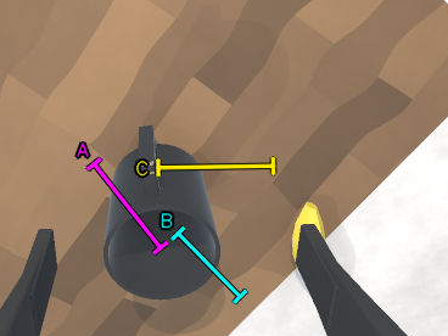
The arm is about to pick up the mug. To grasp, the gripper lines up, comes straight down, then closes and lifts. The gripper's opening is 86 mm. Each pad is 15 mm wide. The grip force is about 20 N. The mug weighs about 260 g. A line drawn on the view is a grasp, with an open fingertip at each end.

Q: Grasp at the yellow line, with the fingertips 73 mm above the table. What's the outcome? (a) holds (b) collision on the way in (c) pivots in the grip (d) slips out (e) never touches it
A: b
